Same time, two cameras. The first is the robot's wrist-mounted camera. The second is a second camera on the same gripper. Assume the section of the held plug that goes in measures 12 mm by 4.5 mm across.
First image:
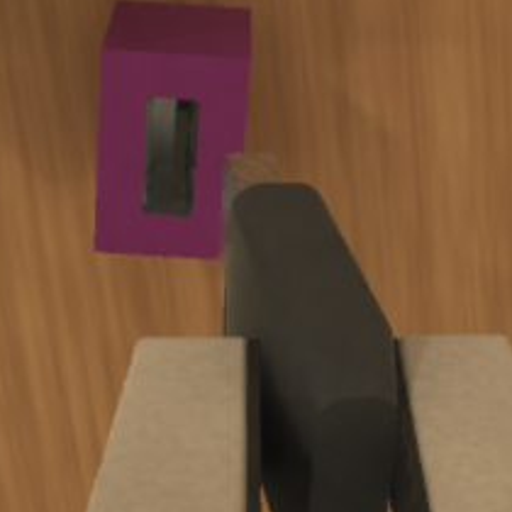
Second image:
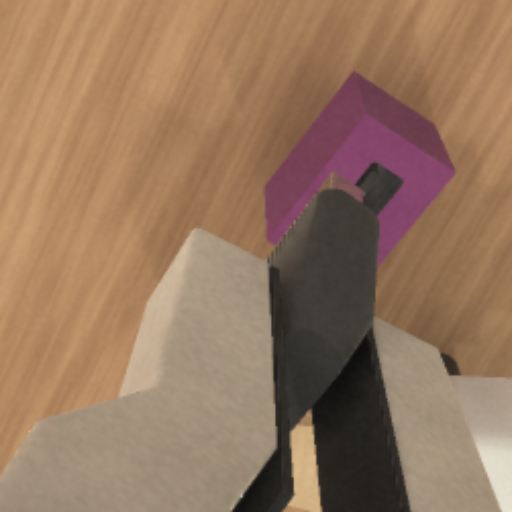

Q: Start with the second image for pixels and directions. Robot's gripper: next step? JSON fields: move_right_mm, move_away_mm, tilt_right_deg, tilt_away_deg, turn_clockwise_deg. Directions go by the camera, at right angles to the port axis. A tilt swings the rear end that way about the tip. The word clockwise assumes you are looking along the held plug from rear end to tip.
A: {"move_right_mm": 5.2, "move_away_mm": 5.3, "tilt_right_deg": 7, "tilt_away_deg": 8, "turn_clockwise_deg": 1}
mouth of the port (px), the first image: (170, 158)
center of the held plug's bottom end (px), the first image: (244, 211)
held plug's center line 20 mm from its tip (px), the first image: (290, 326)
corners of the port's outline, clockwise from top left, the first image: (147, 97), (199, 100), (192, 217), (141, 213)
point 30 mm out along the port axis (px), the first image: (148, 314)
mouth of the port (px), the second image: (360, 207)
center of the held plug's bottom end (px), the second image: (320, 218)
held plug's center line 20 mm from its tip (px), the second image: (304, 292)
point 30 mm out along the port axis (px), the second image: (391, 341)
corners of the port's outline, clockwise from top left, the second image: (373, 160), (405, 180), (347, 252), (316, 232)
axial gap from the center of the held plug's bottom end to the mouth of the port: 11.0 mm
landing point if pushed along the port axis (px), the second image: (313, 177)
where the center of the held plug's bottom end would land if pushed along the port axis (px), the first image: (245, 162)

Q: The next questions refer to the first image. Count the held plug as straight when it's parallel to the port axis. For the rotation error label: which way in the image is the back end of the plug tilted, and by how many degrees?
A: Right, 10.6°

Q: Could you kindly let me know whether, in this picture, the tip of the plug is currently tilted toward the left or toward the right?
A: The tip is tilted toward the left.
